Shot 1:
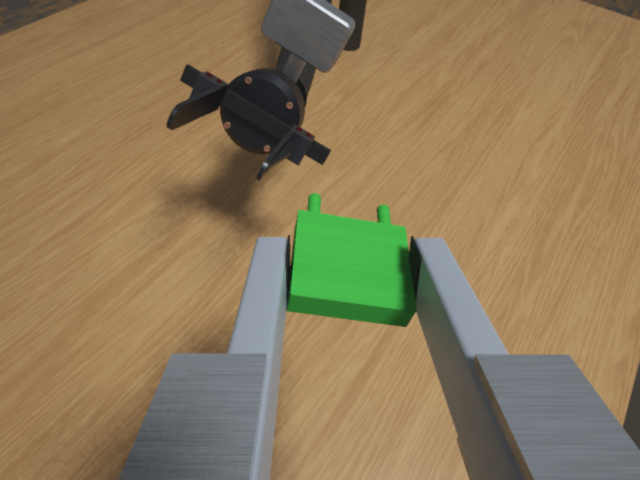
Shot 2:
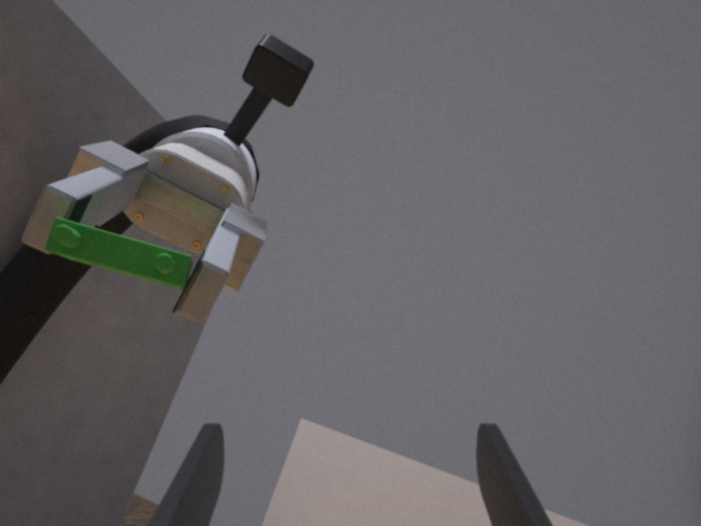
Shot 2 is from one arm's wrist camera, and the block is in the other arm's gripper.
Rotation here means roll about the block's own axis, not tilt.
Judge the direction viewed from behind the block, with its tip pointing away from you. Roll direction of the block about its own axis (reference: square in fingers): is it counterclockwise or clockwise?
Clockwise
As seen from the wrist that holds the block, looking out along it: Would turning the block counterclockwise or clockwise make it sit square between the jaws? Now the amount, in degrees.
Counterclockwise, 10°
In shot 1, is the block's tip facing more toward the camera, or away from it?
Away
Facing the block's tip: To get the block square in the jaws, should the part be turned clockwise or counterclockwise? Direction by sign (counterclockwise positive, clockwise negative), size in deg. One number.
-10
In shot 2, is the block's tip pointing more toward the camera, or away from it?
Toward
